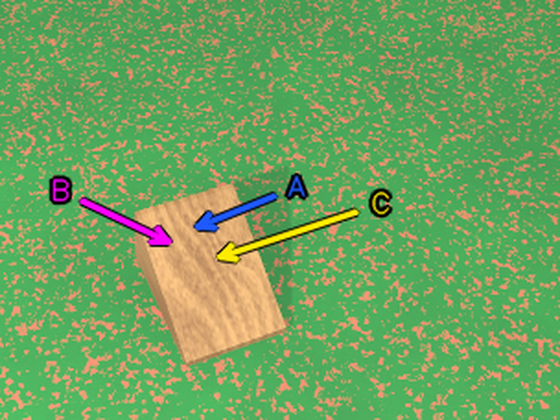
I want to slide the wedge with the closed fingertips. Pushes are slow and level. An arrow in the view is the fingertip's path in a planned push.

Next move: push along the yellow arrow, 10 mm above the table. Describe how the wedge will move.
It slides along with almost no turn.
